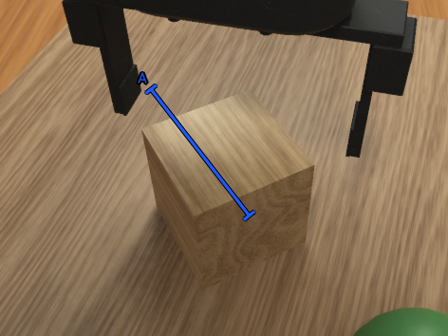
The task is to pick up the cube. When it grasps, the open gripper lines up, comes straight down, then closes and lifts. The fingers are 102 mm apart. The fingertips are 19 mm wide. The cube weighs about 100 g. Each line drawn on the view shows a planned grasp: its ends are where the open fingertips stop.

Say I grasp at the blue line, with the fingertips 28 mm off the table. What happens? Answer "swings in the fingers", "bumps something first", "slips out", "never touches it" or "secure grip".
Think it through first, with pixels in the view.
Open fingertips: (151, 89) and (249, 215)
Way in: a finger hits the cube at (269, 169).
Answer: bumps something first
